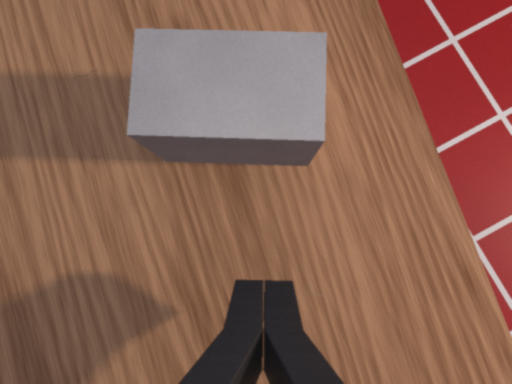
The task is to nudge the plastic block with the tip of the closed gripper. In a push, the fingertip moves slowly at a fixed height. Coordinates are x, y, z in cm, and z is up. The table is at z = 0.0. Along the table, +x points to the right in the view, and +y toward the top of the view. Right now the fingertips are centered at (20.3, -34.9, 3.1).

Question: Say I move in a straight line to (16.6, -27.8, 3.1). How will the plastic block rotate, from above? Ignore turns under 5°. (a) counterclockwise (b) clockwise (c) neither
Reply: b

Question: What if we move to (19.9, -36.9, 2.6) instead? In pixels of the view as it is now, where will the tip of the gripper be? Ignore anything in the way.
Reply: (253, 360)
